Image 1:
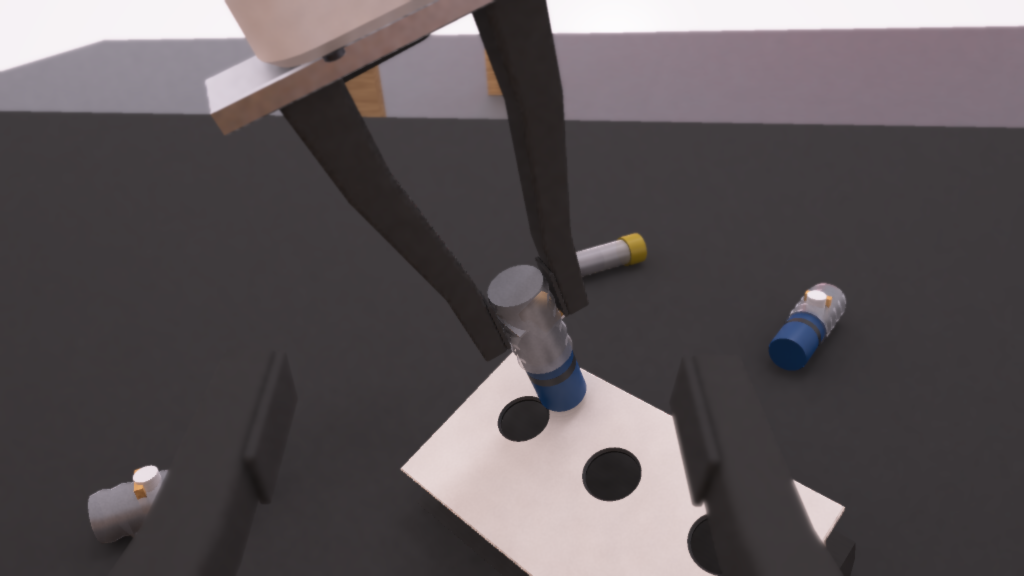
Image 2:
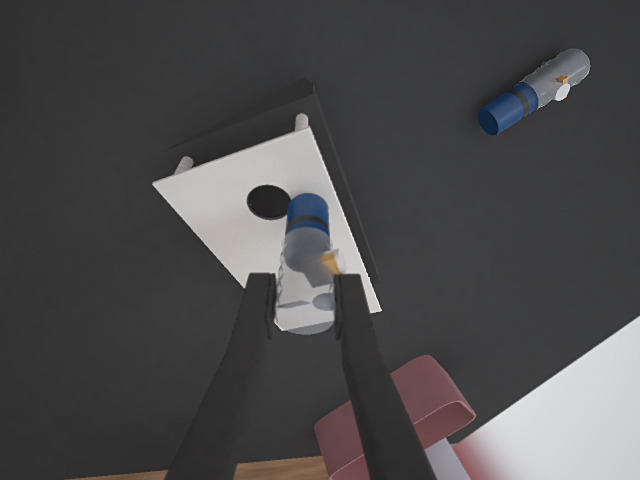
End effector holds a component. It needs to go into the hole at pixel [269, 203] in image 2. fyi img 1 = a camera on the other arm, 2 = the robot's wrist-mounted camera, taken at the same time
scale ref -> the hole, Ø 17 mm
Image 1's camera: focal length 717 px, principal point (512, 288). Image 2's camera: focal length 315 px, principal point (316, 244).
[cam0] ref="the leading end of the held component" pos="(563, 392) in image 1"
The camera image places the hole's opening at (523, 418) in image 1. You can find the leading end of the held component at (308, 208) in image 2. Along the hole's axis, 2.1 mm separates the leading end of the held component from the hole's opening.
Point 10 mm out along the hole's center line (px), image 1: (515, 401)
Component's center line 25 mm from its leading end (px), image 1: (542, 345)
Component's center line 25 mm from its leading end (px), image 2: (307, 251)
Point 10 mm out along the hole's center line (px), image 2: (267, 219)
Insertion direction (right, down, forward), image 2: [-0.01, -0.72, 0.70]
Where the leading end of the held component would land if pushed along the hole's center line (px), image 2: (308, 205)
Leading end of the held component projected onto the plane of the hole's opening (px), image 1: (564, 396)
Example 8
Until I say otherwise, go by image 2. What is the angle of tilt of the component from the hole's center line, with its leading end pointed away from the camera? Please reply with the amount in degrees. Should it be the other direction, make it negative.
1.6
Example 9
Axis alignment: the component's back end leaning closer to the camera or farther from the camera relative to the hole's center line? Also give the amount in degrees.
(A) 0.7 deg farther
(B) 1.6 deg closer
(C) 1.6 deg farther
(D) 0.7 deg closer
B
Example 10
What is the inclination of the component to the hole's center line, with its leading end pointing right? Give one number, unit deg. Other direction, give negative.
0.9
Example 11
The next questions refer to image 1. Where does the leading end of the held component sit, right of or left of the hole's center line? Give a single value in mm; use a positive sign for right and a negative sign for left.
16.2
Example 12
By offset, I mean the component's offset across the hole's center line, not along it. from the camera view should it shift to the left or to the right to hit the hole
to the left
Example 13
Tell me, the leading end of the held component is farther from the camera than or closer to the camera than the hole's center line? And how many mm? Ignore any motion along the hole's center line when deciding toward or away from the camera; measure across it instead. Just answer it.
1.1 mm farther
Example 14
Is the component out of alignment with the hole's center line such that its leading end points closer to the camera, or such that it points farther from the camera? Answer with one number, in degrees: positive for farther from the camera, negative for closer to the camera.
-1.6
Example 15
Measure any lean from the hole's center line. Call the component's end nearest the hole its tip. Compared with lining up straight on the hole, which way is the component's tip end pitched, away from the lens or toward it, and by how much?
Toward the lens, 1.6°
